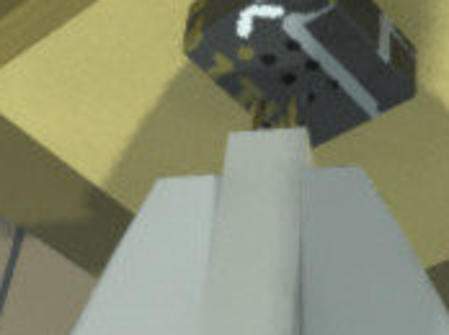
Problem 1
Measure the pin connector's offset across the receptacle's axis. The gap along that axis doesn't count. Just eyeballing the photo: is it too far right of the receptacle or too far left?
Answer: It's too far left.
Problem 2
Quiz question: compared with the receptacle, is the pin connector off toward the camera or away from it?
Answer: Away from it
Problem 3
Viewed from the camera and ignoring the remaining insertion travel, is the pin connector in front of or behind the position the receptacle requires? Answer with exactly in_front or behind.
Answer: behind
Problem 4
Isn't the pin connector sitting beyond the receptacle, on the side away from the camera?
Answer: Yes
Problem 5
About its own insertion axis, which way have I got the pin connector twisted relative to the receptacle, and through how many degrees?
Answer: Clockwise, through 30 degrees.
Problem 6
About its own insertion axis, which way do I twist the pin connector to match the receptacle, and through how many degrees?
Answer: Counterclockwise, through 30 degrees.
